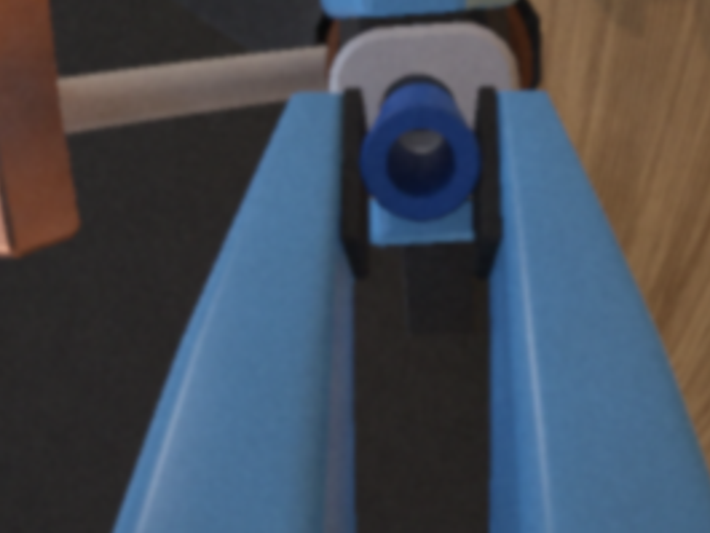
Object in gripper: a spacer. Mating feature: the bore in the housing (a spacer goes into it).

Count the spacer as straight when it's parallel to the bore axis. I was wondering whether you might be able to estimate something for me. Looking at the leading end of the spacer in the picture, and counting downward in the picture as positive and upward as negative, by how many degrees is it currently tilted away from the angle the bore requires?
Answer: +2°
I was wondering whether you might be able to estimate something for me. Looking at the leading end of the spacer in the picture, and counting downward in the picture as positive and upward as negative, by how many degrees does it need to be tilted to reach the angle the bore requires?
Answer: -2°
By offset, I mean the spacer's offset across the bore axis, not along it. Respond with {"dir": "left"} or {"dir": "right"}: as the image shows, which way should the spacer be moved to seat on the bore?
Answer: {"dir": "left"}
